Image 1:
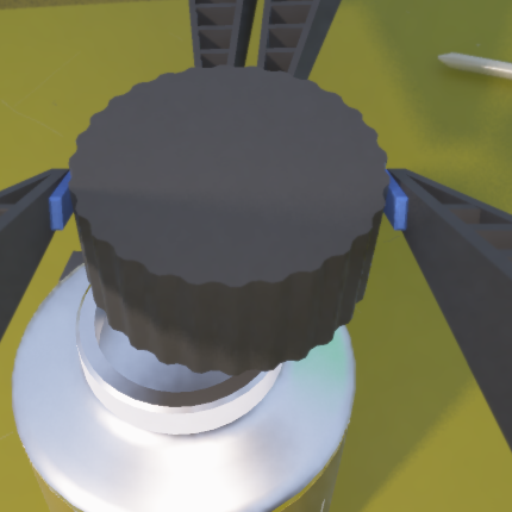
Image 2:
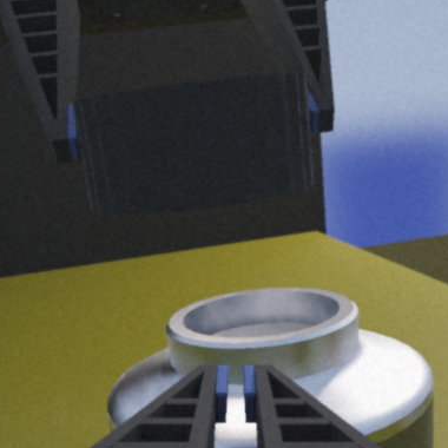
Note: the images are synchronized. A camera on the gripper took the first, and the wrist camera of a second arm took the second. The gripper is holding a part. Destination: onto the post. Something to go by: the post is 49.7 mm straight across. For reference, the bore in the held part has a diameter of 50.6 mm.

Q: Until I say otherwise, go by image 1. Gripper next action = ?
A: Shift the part 10 mm to the left and 7 mm further from the camera. Then slide it straight on.
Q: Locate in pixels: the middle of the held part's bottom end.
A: [227, 249]
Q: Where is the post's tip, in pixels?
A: [181, 313]
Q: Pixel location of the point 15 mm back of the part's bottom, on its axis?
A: [228, 197]
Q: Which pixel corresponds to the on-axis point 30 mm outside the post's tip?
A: [175, 227]
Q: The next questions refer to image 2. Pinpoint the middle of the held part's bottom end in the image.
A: [202, 195]
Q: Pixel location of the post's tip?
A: [260, 312]
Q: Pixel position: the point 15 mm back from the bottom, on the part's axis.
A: [194, 132]
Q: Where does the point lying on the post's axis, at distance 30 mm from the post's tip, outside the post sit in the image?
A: [249, 194]
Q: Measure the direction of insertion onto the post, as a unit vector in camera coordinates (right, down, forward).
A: [0.10, 0.93, 0.35]
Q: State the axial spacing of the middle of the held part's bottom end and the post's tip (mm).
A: 30
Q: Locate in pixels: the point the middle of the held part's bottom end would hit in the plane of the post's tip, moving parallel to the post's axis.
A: [216, 311]
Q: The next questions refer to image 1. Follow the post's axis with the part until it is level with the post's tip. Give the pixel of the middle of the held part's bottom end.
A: [228, 336]
